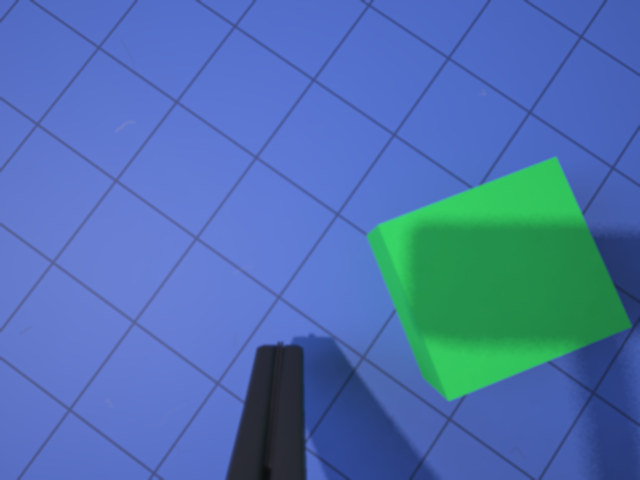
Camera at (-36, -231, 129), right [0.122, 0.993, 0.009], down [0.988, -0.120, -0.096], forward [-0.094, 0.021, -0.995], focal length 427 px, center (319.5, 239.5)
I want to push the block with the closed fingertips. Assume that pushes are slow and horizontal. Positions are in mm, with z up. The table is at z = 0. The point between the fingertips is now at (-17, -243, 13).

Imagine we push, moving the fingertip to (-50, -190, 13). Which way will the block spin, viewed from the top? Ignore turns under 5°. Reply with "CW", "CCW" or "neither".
CW

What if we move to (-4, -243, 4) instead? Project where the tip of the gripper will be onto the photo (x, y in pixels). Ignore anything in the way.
(289, 399)

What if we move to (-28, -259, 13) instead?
(215, 325)

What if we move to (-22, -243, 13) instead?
(279, 336)
